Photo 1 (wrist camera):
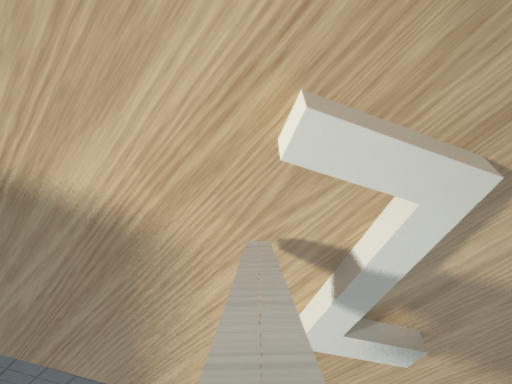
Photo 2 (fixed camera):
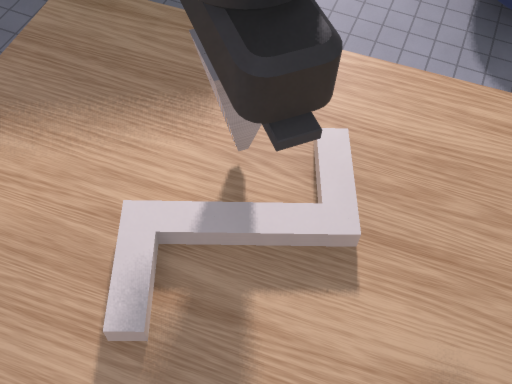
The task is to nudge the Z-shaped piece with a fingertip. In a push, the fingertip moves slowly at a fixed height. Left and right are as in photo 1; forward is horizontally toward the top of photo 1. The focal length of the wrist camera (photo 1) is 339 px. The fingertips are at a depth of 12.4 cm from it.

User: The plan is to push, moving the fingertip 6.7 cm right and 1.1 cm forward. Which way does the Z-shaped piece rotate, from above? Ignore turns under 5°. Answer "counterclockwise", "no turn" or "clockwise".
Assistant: clockwise
